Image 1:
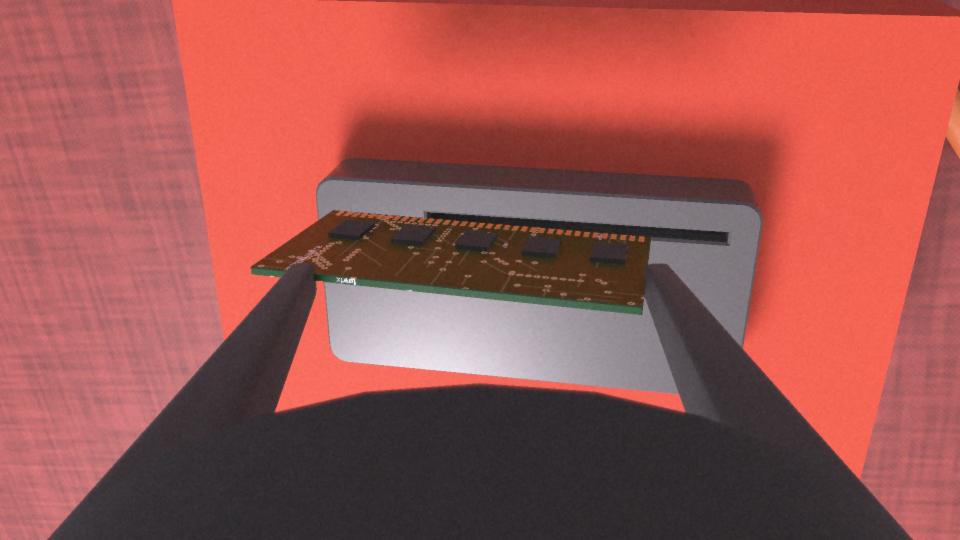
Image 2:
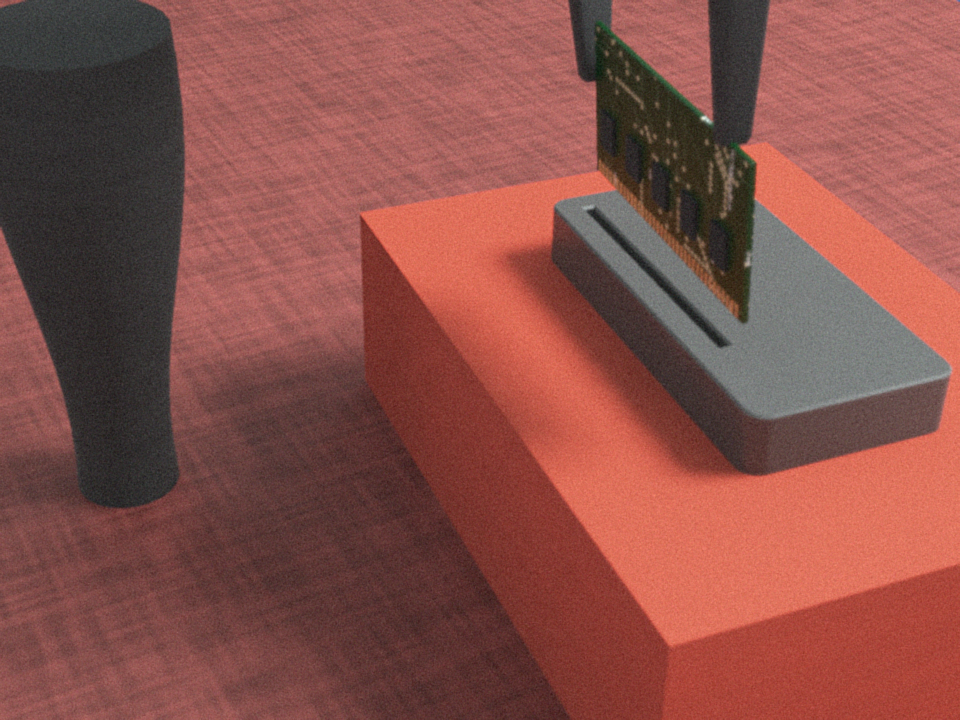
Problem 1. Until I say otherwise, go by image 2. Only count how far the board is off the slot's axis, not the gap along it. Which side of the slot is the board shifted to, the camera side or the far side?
The camera side, 20 mm.
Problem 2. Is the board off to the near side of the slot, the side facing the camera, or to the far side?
near
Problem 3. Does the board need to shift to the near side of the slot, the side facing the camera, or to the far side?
far
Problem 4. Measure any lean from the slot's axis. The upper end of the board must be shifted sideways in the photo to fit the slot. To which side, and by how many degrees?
Right, 4°
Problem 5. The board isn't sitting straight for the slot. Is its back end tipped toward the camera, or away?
Toward
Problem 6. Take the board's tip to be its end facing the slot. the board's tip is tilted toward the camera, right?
no
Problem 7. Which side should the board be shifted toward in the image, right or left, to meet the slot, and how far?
Left, 3 mm
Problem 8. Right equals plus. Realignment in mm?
-3 mm
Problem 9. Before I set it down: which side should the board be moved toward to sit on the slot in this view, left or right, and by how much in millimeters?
Left, 3 millimeters
